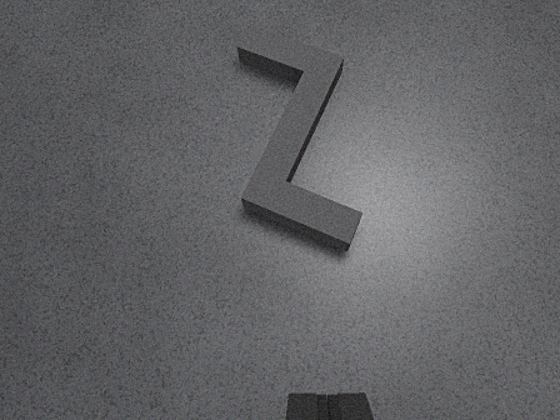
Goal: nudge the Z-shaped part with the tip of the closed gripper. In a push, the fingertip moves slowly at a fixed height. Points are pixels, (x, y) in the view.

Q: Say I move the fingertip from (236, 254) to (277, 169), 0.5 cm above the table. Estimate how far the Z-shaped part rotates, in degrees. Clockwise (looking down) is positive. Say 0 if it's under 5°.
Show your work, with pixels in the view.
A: In the view, it goes mostly up.
The center of mass is at (295, 130).
The push's line passes through the center of mass.
Pushing up, through the center of mass, slides it with almost no turn.
Answer: 0
